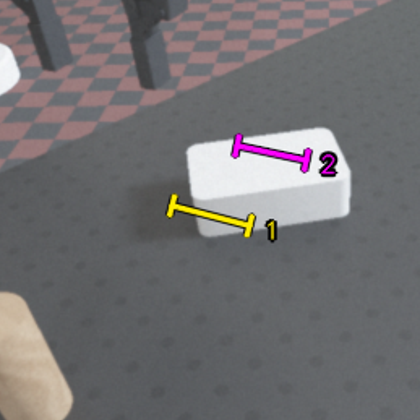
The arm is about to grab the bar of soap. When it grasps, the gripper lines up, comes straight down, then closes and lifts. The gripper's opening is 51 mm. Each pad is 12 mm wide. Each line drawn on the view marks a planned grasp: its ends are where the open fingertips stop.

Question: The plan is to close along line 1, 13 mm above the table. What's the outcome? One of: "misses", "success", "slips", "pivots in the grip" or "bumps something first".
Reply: slips
